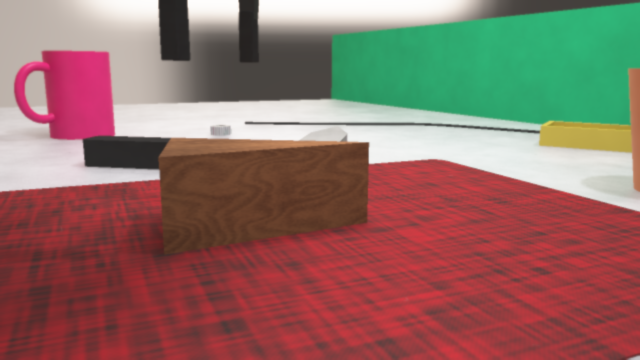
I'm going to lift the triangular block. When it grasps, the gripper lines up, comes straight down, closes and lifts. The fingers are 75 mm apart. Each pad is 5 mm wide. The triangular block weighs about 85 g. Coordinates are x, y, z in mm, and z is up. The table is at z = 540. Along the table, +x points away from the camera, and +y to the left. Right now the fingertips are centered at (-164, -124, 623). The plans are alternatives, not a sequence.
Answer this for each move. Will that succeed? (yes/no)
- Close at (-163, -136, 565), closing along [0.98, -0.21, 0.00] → yes
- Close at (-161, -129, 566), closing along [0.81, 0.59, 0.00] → yes
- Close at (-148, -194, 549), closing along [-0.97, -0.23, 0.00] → yes
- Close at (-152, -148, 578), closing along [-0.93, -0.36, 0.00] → yes
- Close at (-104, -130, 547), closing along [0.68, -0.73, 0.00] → no
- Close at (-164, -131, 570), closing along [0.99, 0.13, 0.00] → yes
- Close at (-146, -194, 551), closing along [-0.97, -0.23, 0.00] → yes
